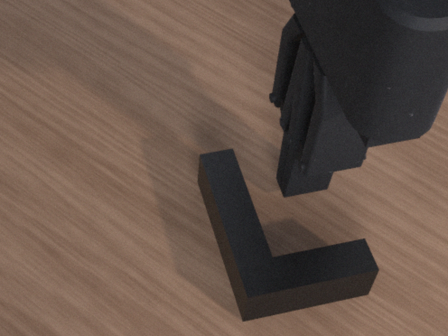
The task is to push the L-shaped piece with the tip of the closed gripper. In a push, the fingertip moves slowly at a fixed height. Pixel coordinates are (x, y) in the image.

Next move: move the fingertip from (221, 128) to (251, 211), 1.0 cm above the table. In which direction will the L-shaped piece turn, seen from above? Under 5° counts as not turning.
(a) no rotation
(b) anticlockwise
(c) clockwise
a
